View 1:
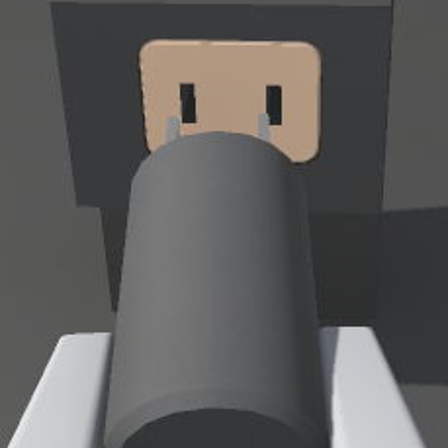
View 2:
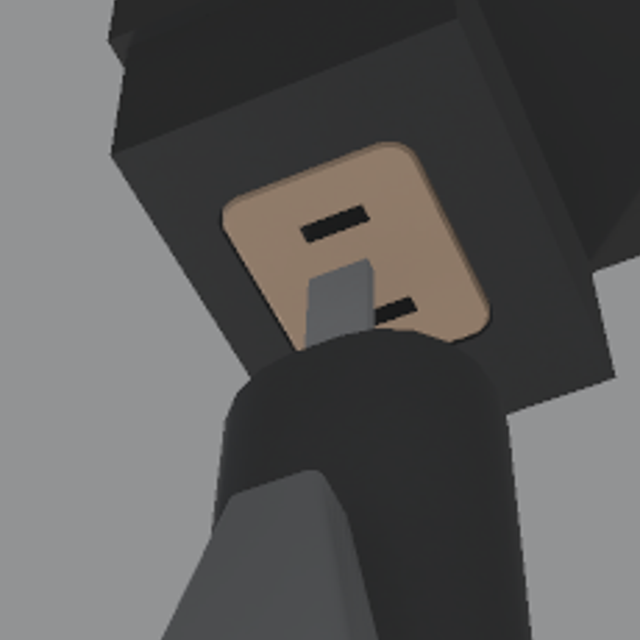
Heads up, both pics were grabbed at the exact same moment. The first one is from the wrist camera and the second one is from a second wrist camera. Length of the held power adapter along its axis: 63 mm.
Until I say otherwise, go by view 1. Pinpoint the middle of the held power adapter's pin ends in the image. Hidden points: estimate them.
[218, 132]
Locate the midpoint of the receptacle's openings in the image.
[230, 104]
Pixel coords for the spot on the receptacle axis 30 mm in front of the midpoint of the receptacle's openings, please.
[212, 231]
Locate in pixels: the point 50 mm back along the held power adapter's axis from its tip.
[217, 389]
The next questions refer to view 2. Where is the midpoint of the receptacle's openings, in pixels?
[359, 270]
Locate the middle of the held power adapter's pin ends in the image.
[366, 321]
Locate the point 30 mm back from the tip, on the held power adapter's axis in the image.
[365, 516]
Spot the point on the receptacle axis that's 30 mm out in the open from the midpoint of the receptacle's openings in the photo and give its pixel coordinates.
[369, 469]
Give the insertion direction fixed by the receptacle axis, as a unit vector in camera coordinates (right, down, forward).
[-0.04, -0.64, 0.77]
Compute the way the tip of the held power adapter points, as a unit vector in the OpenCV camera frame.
[-0.01, -0.57, 0.82]
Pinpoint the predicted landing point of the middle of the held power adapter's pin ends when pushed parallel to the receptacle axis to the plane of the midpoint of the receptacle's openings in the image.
[364, 278]
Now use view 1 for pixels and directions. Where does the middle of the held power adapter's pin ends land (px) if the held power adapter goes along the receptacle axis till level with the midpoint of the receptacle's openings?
[223, 104]
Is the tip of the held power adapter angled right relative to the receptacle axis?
No
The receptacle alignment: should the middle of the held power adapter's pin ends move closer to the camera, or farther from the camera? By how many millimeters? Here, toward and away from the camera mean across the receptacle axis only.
0 mm
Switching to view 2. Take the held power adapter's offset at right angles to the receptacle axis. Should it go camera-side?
Yes.
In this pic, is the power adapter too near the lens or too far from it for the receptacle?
Too far
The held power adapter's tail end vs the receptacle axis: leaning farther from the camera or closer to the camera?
Closer
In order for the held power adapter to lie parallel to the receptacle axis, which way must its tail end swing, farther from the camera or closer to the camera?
Farther
